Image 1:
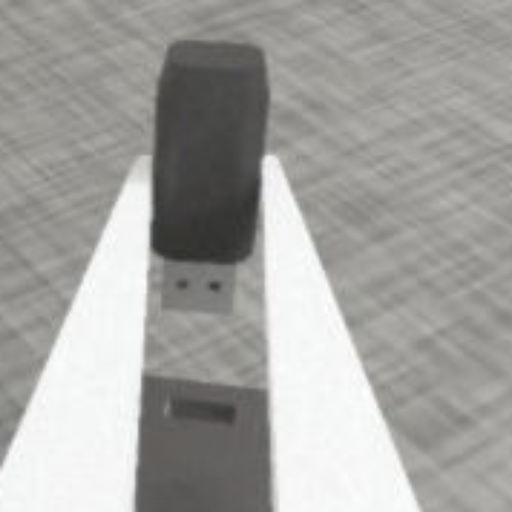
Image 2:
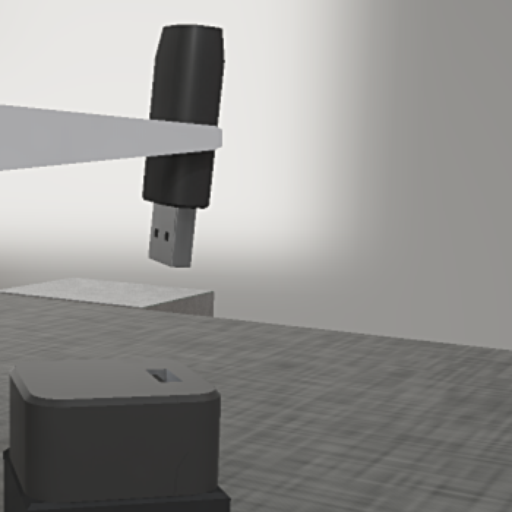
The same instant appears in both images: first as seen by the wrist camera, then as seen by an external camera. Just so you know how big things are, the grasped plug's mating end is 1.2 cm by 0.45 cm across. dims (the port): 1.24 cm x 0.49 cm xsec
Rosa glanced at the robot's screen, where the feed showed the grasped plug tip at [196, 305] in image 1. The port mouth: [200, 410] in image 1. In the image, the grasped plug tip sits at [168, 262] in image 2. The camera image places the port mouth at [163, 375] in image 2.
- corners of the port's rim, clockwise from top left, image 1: [168, 396], [237, 405], [233, 424], [163, 415]
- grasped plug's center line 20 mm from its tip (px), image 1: [204, 204]
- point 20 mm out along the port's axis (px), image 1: [201, 324]
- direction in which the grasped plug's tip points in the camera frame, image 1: [-0.04, 0.84, 0.55]
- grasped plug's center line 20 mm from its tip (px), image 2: [178, 163]
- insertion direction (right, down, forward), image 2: [-0.02, 0.98, 0.19]
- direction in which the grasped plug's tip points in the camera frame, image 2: [-0.09, 0.97, 0.22]
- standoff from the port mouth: 23 mm
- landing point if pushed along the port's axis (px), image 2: [165, 374]
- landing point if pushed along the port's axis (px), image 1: [195, 406]
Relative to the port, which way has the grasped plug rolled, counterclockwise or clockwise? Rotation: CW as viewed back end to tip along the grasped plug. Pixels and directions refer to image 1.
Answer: counterclockwise
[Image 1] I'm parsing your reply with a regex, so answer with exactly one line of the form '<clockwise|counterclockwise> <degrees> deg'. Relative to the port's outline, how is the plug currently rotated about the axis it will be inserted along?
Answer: counterclockwise 8 deg
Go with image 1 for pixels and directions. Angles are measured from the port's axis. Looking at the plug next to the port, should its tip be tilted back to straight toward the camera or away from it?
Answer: Its tip should be tilted back away from the camera.
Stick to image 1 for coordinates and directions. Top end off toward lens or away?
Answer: away
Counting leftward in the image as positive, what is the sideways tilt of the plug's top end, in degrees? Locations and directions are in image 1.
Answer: -3°
